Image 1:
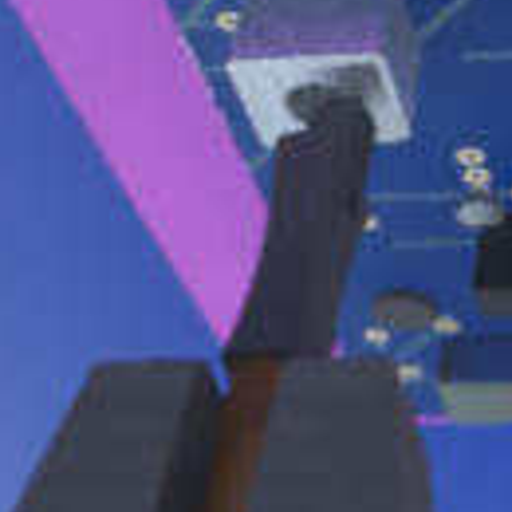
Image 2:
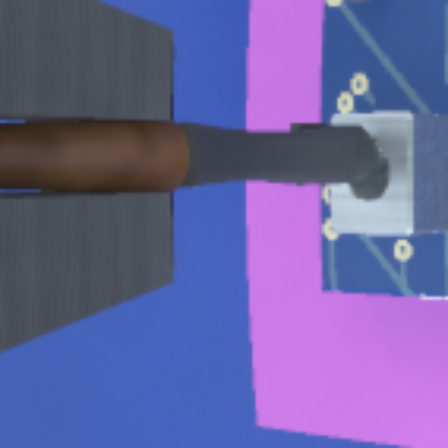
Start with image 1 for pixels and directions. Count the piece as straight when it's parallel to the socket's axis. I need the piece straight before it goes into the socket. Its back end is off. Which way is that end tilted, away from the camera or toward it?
Toward the camera.
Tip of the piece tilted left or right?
Right
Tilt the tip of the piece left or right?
Left
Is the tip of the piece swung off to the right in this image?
Yes.
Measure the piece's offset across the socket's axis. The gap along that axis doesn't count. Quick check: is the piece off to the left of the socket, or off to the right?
It's off to the right.
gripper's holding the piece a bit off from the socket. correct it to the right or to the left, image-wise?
to the left
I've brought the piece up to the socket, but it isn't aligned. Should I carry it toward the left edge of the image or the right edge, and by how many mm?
The left edge, 2 mm
